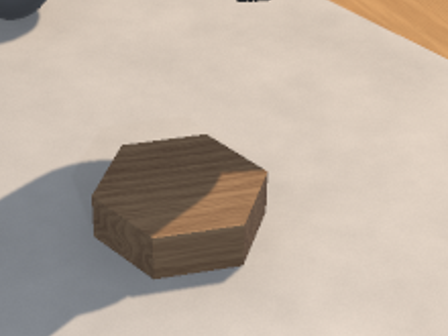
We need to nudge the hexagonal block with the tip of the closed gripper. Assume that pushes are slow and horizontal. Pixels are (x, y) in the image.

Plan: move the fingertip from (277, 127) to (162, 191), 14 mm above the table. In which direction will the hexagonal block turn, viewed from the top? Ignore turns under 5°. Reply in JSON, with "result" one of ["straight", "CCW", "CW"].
{"result": "CCW"}

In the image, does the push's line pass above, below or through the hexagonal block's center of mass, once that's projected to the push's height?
Above it

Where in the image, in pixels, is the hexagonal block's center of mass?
(181, 204)
